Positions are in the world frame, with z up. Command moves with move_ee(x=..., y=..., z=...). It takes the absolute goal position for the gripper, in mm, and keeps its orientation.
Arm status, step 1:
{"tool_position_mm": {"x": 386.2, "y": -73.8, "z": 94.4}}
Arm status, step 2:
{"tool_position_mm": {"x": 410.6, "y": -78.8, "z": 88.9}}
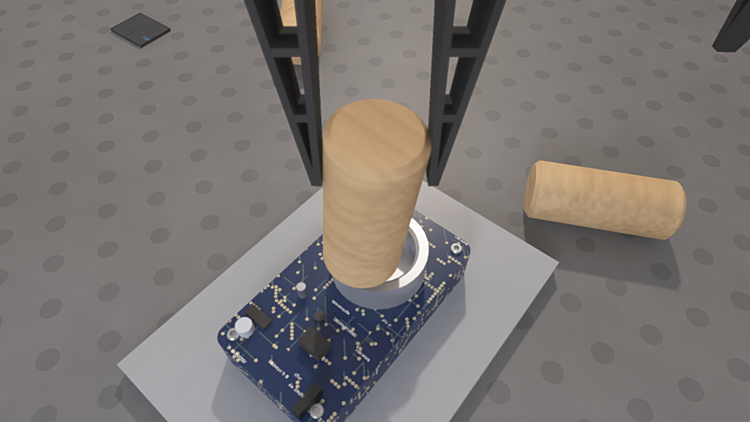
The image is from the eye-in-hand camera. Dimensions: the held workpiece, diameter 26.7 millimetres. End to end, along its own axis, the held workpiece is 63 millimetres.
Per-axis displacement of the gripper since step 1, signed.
{"x": 24.4, "y": -5.0, "z": -5.5}
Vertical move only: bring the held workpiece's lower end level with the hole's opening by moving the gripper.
move_ee(x=410.6, y=-78.8, z=85.6)
